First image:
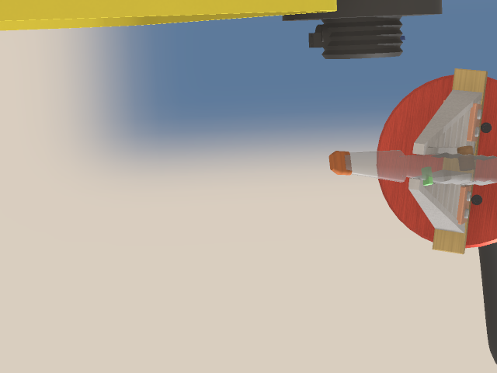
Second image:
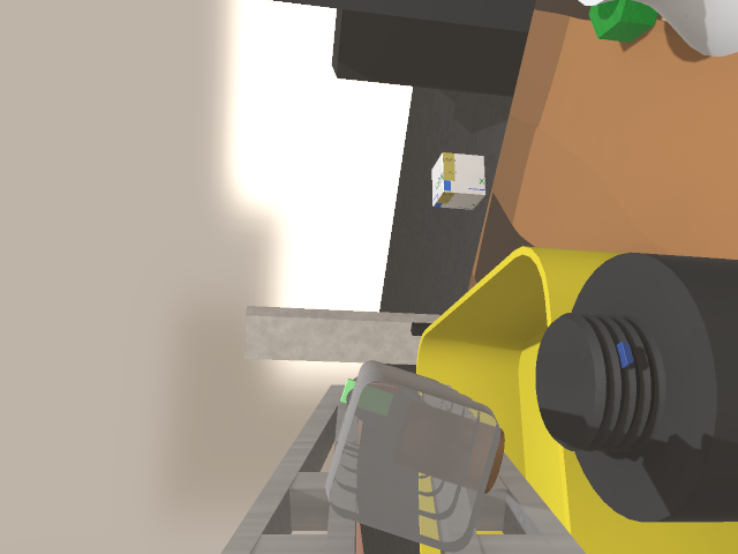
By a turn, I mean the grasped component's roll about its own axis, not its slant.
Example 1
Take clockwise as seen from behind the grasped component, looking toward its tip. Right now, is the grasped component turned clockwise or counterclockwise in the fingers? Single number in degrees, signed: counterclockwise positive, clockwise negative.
-18
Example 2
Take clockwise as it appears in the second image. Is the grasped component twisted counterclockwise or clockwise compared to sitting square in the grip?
Clockwise
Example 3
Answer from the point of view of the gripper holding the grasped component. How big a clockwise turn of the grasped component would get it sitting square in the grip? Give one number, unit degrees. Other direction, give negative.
-18
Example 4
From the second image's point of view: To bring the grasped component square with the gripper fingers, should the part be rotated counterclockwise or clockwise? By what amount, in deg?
18 deg counterclockwise
